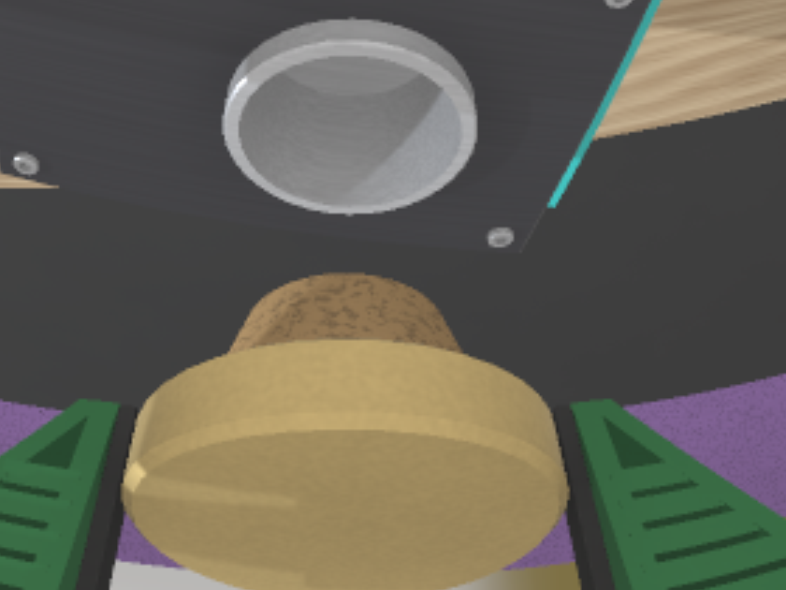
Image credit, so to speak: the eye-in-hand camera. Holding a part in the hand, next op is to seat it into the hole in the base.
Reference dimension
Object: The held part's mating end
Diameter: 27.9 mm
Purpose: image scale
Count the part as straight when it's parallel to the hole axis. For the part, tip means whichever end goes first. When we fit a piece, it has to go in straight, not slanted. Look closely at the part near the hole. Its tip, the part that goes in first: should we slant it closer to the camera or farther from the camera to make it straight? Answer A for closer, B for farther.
A
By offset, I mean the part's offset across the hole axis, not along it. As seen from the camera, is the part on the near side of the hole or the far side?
far
